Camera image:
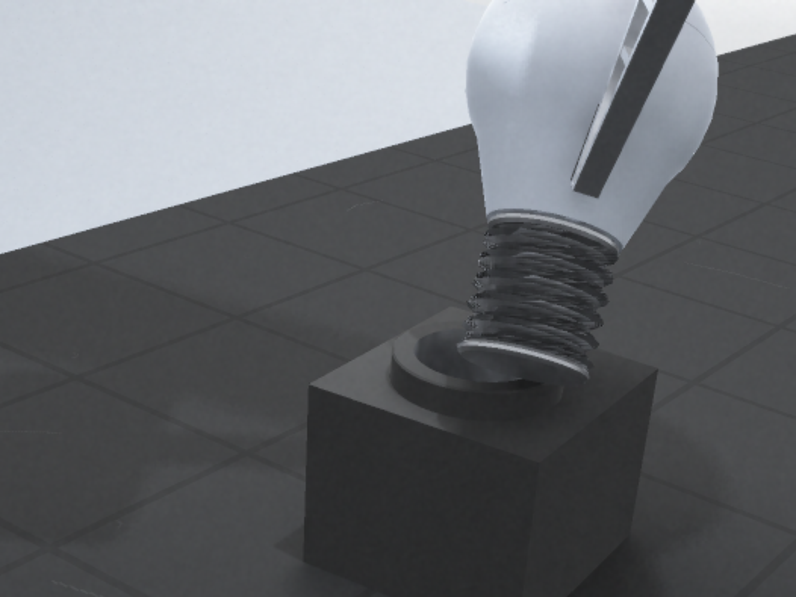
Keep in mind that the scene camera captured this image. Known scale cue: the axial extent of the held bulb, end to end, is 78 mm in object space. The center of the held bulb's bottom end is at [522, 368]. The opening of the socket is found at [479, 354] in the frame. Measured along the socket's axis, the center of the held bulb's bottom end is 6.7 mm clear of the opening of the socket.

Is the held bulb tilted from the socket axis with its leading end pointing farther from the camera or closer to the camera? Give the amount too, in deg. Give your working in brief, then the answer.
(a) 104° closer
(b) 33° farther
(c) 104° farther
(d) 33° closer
If it were straight, the held bulb would be seen about 66° from end-on
It's seen about 99° from end-on
Its top leans 99 - 66 = 33° farther from the camera, so its leading end points closer to the camera
=> d
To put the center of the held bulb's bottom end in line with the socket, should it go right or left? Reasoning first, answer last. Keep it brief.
Leading end at [522, 368], socket at [479, 354]
Gap along the axis ≈ 6.7 mm
Pushed straight in, it lands at [518, 401]
Its miss has a component of 43.6 px right
Scale that way ≈ 5.15 px/mm
Offset = 43.6 / 5.15 = 8.5 mm
=> left
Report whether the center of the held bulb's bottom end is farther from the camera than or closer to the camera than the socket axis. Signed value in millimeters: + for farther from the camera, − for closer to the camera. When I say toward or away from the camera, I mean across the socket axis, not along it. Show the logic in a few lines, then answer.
Leading end at [522, 368], socket at [479, 354]
Gap along the axis ≈ 6.7 mm
Pushed straight in, it lands at [518, 401]
Its miss has a component of 42.7 px closer to the camera
Scale that way ≈ 2.11 px/mm
Offset = 42.7 / 2.11 = 20.2 mm
=> -20.2
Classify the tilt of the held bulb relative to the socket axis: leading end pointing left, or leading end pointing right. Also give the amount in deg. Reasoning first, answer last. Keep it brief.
Leading end at [522, 368]
50 mm back along its center line: [584, 109]
If it were straight, that would be at [553, 93]
The difference has a component of 36.7 px right
At about 5.66 px/mm, that's 36.7 / 5.66 = 6.5 mm
Its top leans asin(6.5 / 50) = 7° that way, so its leading end points left
=> 7° left
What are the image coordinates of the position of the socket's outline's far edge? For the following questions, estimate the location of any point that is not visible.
[482, 329]
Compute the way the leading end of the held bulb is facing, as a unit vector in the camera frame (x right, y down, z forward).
[-0.23, 0.97, -0.03]
